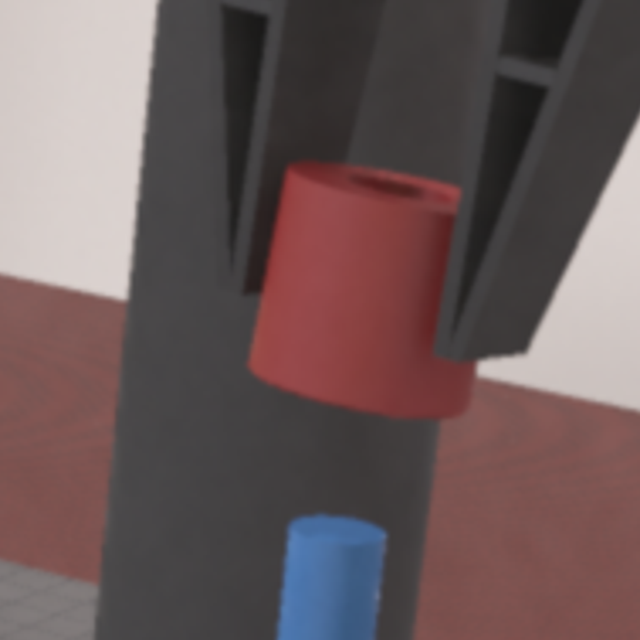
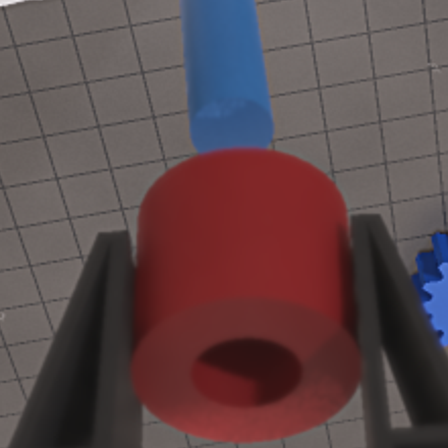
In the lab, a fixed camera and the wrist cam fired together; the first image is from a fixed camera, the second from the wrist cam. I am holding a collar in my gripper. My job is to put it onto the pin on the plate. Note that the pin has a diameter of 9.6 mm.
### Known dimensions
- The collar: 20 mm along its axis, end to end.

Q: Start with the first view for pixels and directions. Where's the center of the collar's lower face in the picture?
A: x=358, y=388
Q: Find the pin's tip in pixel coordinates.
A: x=337, y=530
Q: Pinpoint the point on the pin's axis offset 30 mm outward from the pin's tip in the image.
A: x=369, y=235
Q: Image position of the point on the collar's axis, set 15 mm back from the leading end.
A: x=388, y=241
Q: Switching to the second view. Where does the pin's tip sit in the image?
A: x=232, y=131
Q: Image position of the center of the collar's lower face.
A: x=242, y=222
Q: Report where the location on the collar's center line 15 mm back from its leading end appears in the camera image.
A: x=245, y=330
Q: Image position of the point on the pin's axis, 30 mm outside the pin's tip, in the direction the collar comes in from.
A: x=254, y=318
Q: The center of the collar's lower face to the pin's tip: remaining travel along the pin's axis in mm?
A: 14.4 mm
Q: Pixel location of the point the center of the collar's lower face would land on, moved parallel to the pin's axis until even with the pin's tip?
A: x=233, y=138
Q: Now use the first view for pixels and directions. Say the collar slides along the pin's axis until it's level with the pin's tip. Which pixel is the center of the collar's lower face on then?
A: x=343, y=528
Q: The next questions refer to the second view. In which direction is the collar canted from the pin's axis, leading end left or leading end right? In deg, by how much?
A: 4 degrees right
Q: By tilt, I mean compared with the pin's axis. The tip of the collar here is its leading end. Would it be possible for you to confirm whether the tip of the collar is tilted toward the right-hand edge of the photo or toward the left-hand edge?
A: It is tilted toward the right-hand edge.
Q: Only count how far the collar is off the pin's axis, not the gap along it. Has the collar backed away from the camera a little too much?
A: Yes
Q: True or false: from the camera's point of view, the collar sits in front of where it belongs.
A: False
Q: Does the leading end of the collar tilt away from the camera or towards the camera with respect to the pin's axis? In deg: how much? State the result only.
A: 4 degrees towards
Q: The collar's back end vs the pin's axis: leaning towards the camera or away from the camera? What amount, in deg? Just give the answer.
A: 4 degrees away
